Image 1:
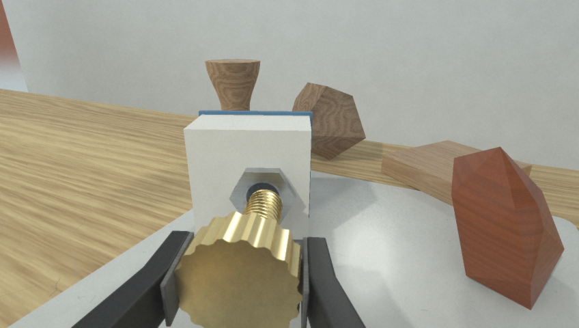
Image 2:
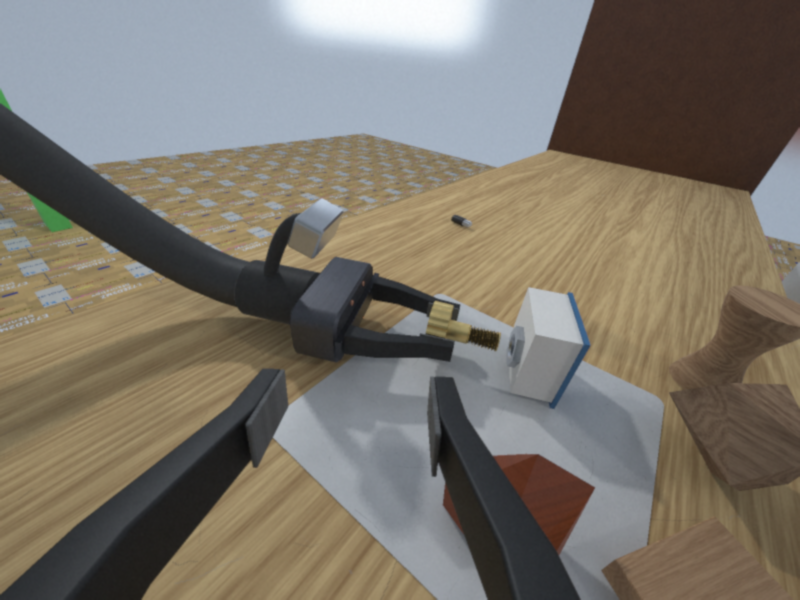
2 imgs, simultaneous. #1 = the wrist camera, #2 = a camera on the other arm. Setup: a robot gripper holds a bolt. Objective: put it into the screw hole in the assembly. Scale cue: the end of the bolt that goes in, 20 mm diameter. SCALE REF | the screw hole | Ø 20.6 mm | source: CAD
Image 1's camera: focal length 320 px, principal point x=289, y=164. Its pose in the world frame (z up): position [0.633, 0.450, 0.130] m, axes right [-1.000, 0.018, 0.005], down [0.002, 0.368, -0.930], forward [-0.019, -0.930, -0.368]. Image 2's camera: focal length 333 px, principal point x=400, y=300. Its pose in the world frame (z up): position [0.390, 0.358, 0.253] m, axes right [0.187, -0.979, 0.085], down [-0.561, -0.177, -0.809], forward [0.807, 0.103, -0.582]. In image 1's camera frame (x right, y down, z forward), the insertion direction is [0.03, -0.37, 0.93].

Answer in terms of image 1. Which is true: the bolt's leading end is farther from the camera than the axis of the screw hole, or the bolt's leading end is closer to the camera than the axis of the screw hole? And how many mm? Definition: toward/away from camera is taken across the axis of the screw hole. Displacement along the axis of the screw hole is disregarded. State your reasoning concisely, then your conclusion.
Image 1: tip at x=265, y=204, screw hole at x=262, y=199
Image 2: tip at x=498, y=342, screw hole at x=511, y=346
Let g be the gap along the axis, d the offset away from image 1's camera, and s the offset to the right in image 1
s ≈ 2.3 mm
In image 1 it looks 2.4 mm out along the axis: 0.48 g + 0.88 d - 0.01 s = 2.4
In image 2 it looks 12.3 mm out along the axis: 0.98 g + 0.16 d - 0.12 s = 12.3
Solving: g = 13.6 mm, d = -4.7 mm
Final answer: Closer, 4.7 mm
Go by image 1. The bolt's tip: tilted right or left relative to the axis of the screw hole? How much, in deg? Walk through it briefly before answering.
Tip at x=265, y=204
50 mm back along its center line: x=246, y=262
If it were straight, that would be at x=253, y=262
The difference has a component of 7.0 px left
At about 2.4 px/mm, that's 7.0 / 2.4 = 2.9 mm
Its tail end leans asin(2.9 / 50) = 3° that way, so its tip points right
Final answer: Right, 3 degrees
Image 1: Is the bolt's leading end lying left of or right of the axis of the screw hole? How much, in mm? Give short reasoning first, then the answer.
Tip at x=265, y=204, screw hole at x=262, y=199
Gap along the axis ≈ 13.6 mm
Pushed straight in, it lands at x=267, y=193
Its miss has a component of 3.9 px right
Scale that way ≈ 1.66 px/mm
Offset = 3.9 / 1.66 = 2.3 mm
Final answer: Right, 2.3 mm
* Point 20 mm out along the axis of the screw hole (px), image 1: x=258, y=216
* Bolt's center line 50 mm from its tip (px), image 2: x=447, y=328
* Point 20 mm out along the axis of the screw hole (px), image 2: x=490, y=341
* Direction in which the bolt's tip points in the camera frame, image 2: [0.95, 0.24, -0.19]
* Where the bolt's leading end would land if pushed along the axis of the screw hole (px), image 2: x=512, y=345
